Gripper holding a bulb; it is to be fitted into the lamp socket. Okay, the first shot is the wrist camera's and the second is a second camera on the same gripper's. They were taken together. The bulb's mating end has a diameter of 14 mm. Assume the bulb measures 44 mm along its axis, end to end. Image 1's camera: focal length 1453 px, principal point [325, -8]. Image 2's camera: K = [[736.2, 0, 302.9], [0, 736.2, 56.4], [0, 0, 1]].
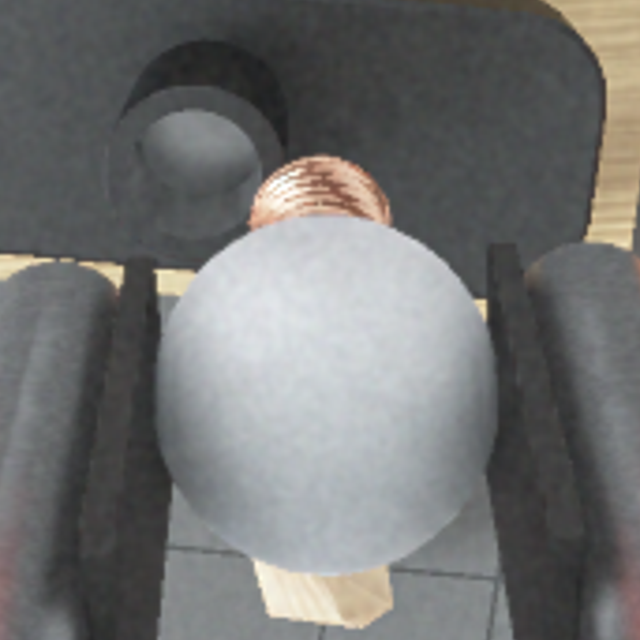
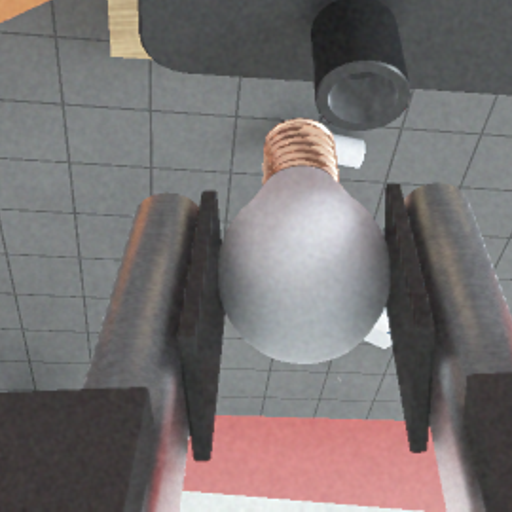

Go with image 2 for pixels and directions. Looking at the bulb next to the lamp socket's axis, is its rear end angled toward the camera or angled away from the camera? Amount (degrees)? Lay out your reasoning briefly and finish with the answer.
Leading end at [299, 144]
30 mm back along its center line: [303, 267]
If it were straight, that would be at [304, 281]
The difference has a component of 12.7 px toward the camera
At about 3.63 px/mm, that's 12.7 / 3.63 = 3.5 mm
Its rear end leans asin(3.5 / 30) = 7° that way, so its leading end points away from the camera
Answer: toward, 7°

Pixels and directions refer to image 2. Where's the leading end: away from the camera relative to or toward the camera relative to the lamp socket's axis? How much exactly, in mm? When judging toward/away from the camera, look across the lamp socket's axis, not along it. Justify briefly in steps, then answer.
Image 2: leading end at [299, 144], lamp socket at [363, 98]
Image 1: leading end at [320, 216], lamp socket at [194, 175]
Let g be the gap along the axis, d the offset away from image 2's camera, and s the offset to the right in image 2
s ≈ -13.3 mm
In image 2 it looks 7.2 mm out along the axis: 0.69 g + 0.72 d + 0.05 s = 7.2
In image 1 it looks 1.2 mm out along the axis: 0.31 g - 0.9 d + 0.31 s = 1.2
Solving: g = 12.9 mm, d = -1.5 mm
Answer: toward, 1.5 mm
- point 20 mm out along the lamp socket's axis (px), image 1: [178, 241]
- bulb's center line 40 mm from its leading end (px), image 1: [328, 462]
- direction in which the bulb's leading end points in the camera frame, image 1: [-0.02, -0.30, 0.95]
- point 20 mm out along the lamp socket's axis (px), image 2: [372, 172]
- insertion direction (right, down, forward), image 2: [-0.03, -0.64, 0.77]
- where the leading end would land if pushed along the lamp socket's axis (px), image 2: [298, 98]
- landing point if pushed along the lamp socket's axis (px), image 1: [318, 176]
